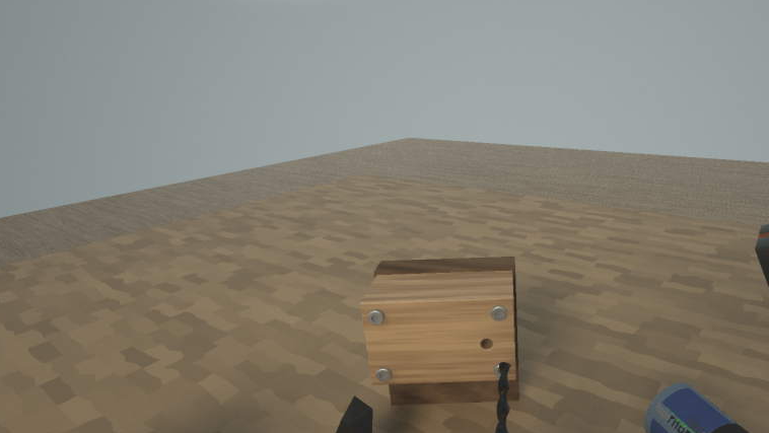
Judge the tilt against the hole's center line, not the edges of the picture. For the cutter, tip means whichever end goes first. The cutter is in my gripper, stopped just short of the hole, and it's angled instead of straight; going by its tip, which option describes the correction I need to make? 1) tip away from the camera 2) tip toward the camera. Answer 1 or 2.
1

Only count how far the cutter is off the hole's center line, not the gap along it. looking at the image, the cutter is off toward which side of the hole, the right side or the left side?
the right side

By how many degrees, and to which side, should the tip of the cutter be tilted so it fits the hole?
2° to the left
